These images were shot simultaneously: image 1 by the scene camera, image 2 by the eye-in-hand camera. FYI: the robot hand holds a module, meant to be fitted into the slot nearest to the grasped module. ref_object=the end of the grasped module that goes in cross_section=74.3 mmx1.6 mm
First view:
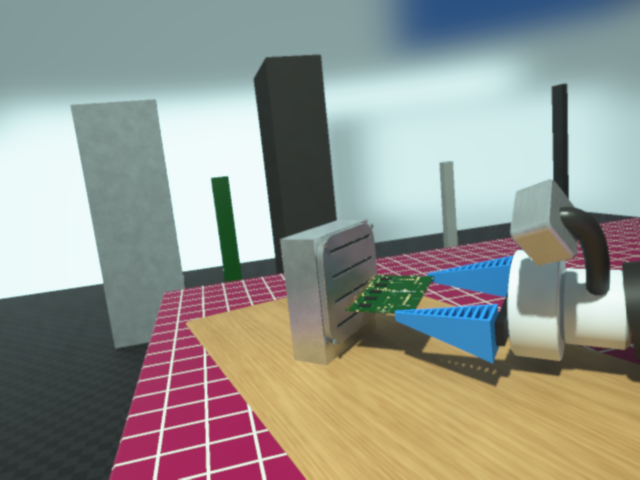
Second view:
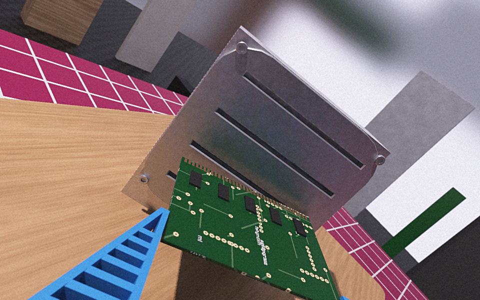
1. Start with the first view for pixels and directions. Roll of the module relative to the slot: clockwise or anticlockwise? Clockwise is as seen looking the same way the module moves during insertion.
anticlockwise
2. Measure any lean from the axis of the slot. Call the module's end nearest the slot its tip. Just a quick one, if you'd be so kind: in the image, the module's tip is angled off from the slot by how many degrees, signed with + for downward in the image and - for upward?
+2°
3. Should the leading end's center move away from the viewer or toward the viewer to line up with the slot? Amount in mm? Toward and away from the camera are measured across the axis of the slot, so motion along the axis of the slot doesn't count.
away, 0.6 mm
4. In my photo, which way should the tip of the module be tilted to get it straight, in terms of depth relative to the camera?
Away from the camera
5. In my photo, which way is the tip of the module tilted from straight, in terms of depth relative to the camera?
Toward the camera
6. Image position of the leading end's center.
(360, 291)
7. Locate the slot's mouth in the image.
(355, 289)
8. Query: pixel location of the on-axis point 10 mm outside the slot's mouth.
(366, 290)
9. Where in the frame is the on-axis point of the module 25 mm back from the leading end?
(387, 292)
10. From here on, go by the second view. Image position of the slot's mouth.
(251, 184)
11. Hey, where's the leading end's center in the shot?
(248, 189)
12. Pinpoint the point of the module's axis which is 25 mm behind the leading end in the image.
(252, 220)
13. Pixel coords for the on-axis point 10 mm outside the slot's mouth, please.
(251, 194)
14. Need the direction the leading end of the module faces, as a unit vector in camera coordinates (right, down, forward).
[-0.05, -0.43, 0.90]
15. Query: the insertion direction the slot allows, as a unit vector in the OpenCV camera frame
[0.02, -0.39, 0.92]
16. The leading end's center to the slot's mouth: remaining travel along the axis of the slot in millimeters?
4.6 mm
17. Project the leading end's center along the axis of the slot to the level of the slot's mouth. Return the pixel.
(248, 185)
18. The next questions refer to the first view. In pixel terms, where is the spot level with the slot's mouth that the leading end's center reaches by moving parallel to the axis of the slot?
(355, 291)
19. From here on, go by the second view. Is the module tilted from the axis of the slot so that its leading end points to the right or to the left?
left
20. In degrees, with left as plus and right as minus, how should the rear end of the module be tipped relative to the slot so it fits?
+4°
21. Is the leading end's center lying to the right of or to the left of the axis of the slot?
left
